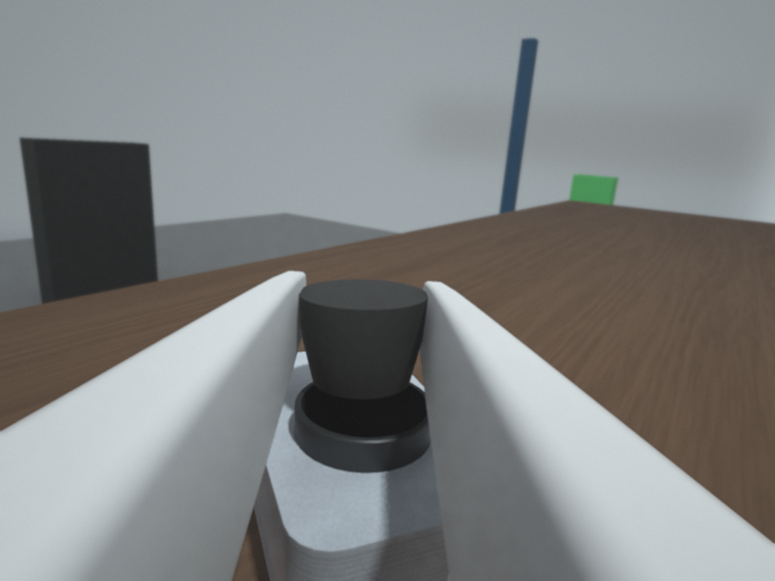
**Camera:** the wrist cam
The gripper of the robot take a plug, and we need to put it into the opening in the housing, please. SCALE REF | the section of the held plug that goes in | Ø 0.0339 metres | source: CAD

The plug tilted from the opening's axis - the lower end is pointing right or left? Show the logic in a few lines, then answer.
Lower end at [361, 377]
20 mm back along its center line: [363, 311]
If it were straight, that would be at [365, 312]
The difference has a component of 2.1 px left
At about 3.58 px/mm, that's 2.1 / 3.58 = 0.6 mm
Its tail end leans asin(0.6 / 20) = 2° that way, so its lower end points right
Final answer: Right

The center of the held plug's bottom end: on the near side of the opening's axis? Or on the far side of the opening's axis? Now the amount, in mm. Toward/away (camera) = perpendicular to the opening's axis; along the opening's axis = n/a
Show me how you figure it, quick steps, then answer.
Lower end at [361, 377], opening at [365, 401]
Gap along the axis ≈ 3.1 mm
Pushed straight in, it lands at [361, 387]
Its miss has a component of 14.0 px to the far side
Scale that way ≈ 1.71 px/mm
Offset = 14.0 / 1.71 = 8.2 mm
Final answer: Far side, 8.2 mm

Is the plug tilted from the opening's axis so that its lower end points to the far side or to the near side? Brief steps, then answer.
Lower end at [361, 377]
20 mm back along its center line: [363, 311]
If it were straight, that would be at [365, 312]
The difference has a component of 1.3 px to the far side
At about 1.16 px/mm, that's 1.3 / 1.16 = 1.1 mm
Its tail end leans asin(1.1 / 20) = 3° that way, so its lower end points to the near side
Final answer: Near side

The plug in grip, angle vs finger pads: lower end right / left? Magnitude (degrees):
Right, 3 degrees
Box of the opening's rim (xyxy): [301, 373, 427, 437]
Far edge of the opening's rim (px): [366, 373]
